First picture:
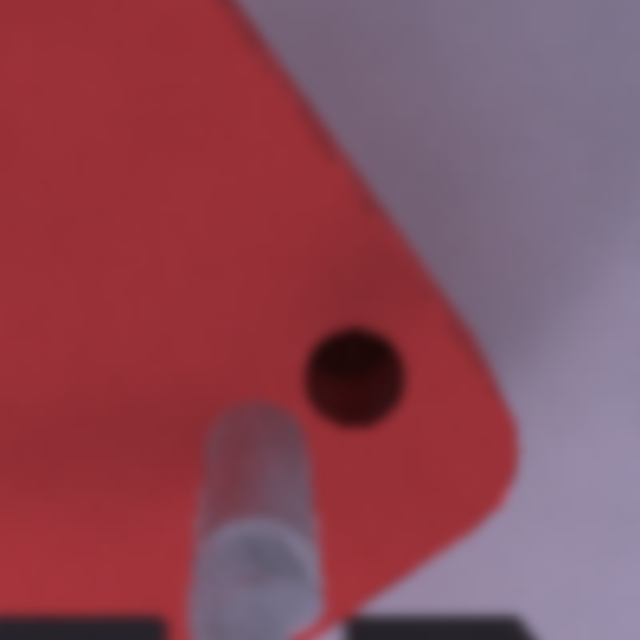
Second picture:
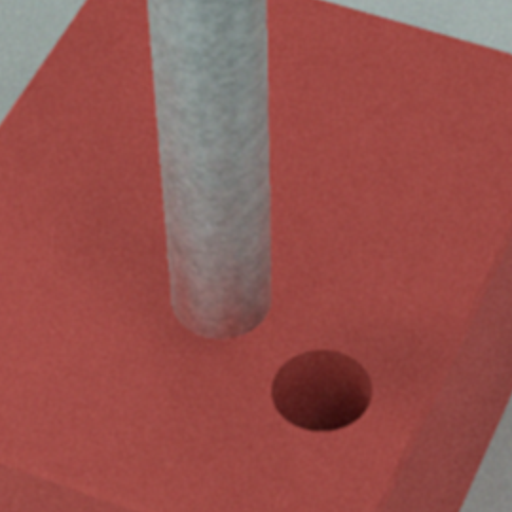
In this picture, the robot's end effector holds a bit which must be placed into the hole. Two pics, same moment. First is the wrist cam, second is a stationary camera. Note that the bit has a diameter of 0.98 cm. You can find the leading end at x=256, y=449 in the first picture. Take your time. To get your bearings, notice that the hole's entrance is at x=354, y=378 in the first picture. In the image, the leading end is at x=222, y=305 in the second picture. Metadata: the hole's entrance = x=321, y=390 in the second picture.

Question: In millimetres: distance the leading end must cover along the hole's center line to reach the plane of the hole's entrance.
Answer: 7.2 mm
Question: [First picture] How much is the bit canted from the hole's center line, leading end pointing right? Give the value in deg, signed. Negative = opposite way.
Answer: -0.9
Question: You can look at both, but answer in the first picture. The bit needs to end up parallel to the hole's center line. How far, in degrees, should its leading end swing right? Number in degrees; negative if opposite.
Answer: 0.9
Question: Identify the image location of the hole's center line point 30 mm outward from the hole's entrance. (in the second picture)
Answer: x=318, y=192
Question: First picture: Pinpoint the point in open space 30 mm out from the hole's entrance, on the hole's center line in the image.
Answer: x=364, y=442
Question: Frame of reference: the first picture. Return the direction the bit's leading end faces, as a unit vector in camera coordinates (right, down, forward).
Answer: [0.00, -0.22, 0.97]
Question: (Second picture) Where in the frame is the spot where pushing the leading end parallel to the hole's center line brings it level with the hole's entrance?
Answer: x=225, y=348
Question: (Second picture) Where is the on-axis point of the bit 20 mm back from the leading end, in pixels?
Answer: x=215, y=170
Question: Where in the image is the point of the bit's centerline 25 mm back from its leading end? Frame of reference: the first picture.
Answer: x=256, y=508
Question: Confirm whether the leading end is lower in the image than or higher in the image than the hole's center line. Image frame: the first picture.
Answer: Lower
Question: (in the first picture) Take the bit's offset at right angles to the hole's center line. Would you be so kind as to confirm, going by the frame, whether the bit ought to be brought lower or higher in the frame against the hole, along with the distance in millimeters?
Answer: Higher, 5.6 mm
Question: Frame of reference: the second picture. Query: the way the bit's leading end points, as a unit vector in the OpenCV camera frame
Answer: [-0.01, 0.60, 0.80]
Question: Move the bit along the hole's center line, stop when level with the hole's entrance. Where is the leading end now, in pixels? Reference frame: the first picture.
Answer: x=257, y=434
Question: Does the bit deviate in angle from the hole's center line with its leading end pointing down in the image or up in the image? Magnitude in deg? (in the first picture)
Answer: 0.7 deg down
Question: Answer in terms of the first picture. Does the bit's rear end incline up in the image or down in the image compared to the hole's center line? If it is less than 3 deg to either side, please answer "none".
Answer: none
